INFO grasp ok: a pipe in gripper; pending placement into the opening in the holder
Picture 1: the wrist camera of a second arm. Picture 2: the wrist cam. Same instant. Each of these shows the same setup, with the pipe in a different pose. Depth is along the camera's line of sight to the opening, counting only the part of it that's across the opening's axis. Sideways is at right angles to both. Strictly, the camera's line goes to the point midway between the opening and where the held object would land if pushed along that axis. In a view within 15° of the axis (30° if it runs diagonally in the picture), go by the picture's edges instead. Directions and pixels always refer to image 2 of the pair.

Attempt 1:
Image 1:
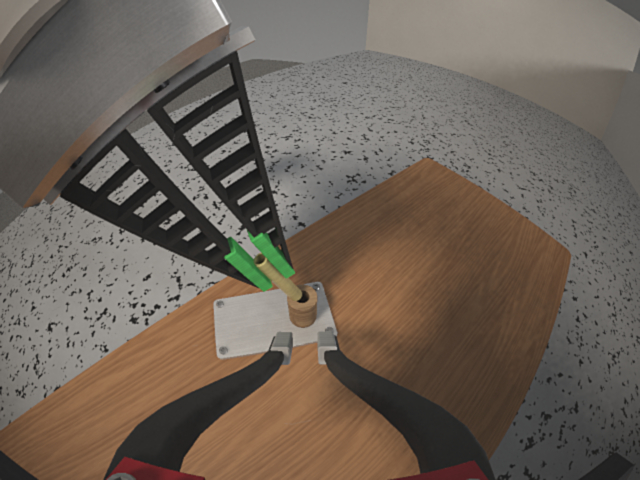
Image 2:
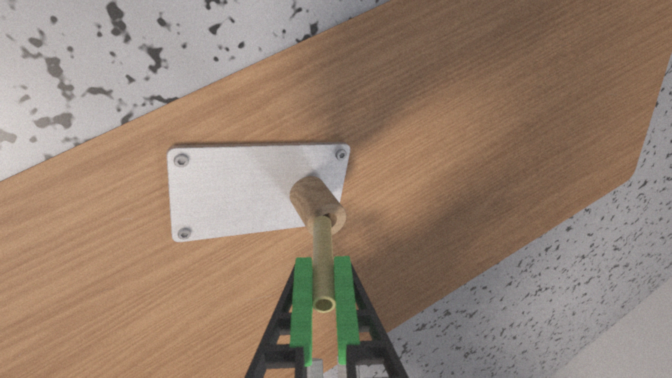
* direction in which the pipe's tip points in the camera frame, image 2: [-0.05, -0.53, 0.85]

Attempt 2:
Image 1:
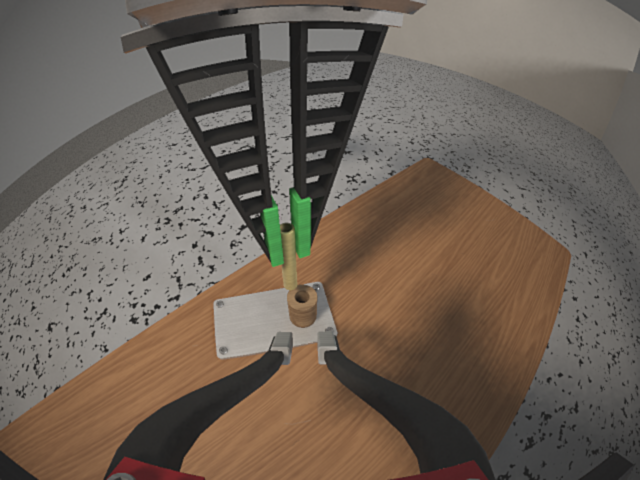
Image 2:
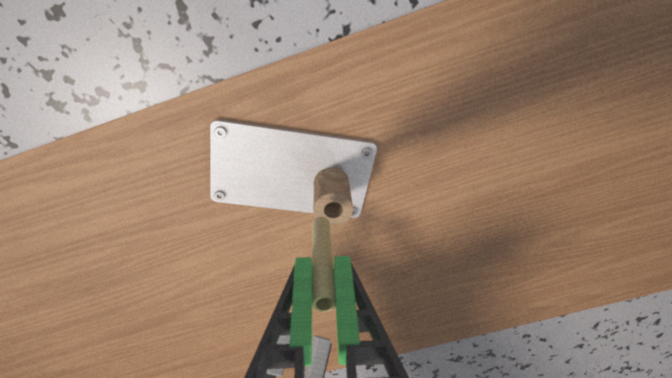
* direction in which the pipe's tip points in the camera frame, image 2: [-0.06, -0.51, 0.86]

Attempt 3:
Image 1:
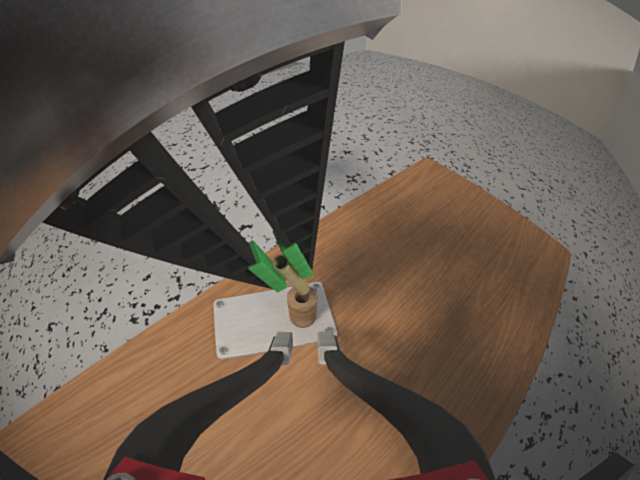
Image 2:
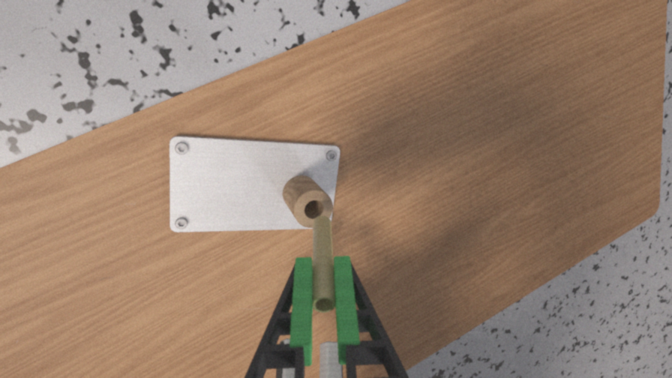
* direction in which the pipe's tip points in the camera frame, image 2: [-0.05, -0.53, 0.85]

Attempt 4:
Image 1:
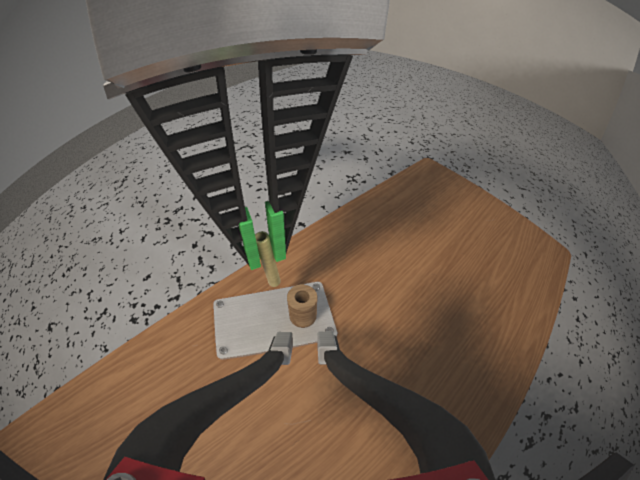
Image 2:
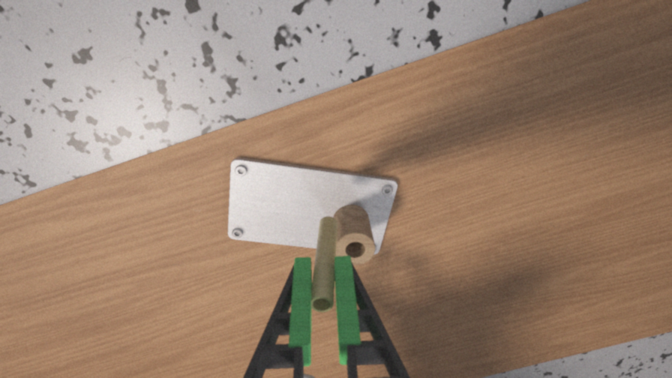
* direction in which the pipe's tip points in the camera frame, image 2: [0.03, -0.52, 0.85]

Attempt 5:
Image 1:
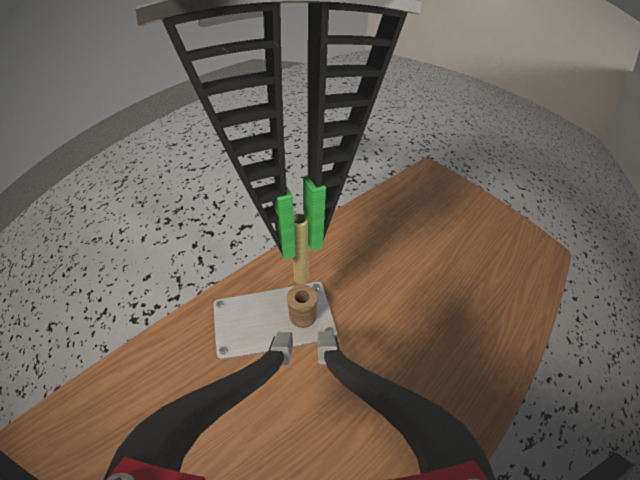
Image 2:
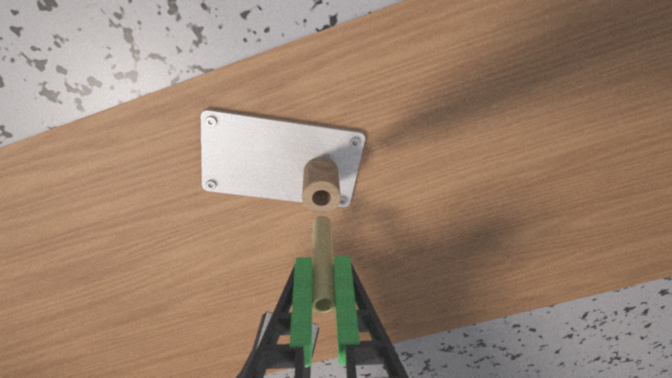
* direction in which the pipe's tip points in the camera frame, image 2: [-0.05, -0.53, 0.85]

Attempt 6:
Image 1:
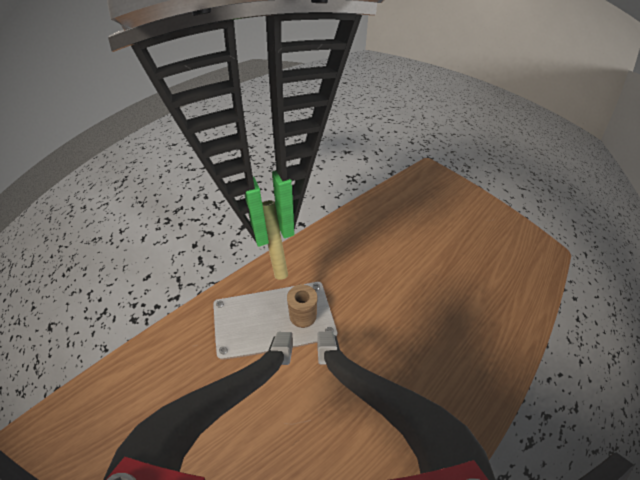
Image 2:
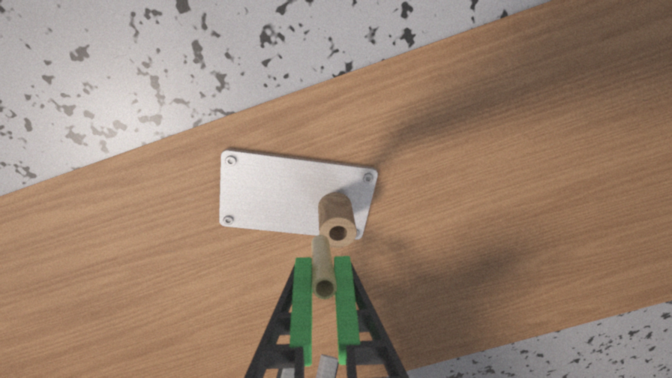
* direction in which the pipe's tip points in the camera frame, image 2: [-0.07, -0.18, 0.98]
